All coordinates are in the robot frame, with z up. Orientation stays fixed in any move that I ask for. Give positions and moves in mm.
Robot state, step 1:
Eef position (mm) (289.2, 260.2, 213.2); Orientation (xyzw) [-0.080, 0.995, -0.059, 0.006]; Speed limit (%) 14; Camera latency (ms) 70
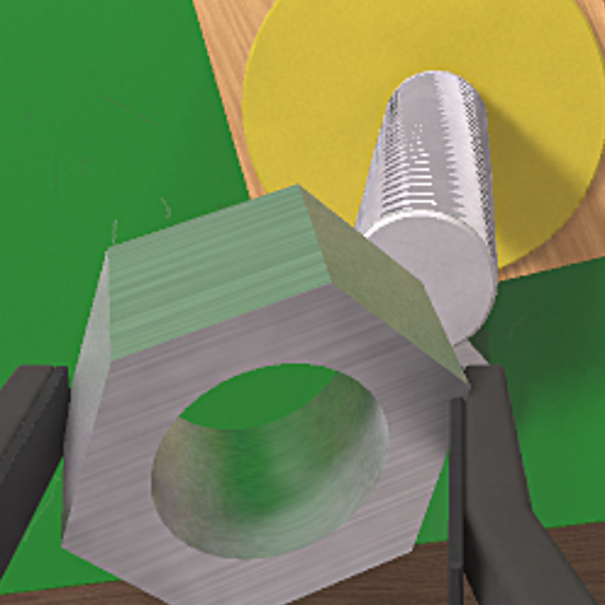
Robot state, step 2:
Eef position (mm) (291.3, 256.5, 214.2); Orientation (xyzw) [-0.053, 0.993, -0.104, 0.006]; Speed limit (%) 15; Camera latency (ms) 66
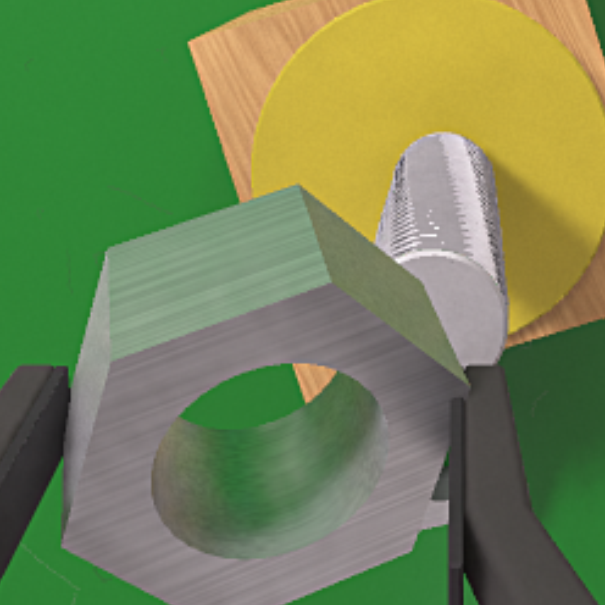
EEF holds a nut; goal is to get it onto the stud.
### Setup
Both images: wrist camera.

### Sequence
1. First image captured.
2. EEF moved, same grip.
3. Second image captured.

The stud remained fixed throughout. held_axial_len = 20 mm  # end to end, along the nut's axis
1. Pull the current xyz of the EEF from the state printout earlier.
(291.3, 256.5, 214.2)
